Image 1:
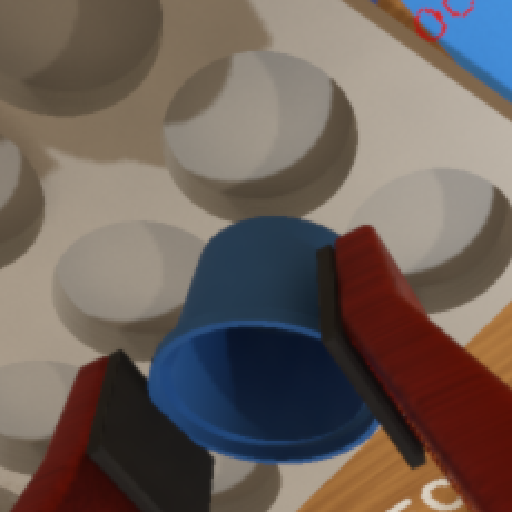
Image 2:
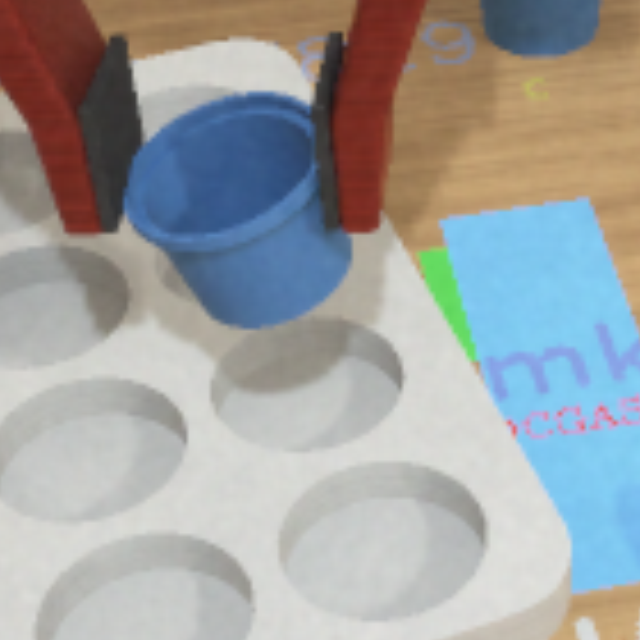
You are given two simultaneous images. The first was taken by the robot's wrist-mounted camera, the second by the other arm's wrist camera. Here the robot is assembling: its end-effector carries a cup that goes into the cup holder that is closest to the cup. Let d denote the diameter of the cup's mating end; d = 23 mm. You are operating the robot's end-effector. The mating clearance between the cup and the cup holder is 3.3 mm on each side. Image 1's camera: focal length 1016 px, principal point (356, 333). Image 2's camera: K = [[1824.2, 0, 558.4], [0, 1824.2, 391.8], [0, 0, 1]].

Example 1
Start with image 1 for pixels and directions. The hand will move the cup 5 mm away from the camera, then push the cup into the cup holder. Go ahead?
Not yet. That move goes the wrong way. Swing the cup's rear end 11° right and 9° towards the camera, pivoting on its leading end. Move the cup 5 mm towards the camera. Then slide it straight in.
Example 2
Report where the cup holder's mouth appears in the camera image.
(261, 143)
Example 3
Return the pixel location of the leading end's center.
(283, 279)
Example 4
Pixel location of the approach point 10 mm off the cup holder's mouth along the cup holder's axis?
(264, 178)
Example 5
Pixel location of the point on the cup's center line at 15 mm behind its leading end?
(271, 366)
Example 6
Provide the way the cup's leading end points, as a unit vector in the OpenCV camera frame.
[0.06, -0.76, 0.65]
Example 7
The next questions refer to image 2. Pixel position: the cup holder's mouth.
(307, 381)
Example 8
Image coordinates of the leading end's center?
(275, 268)
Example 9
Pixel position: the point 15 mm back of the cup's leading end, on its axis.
(236, 191)
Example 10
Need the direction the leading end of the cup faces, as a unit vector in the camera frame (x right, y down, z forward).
[0.24, 0.64, 0.73]
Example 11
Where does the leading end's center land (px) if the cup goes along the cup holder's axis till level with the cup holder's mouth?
(295, 405)
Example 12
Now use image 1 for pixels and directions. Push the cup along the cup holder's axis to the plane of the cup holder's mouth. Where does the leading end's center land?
(271, 171)
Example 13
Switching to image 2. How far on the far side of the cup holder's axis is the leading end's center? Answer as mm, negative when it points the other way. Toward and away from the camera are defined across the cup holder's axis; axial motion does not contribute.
-5
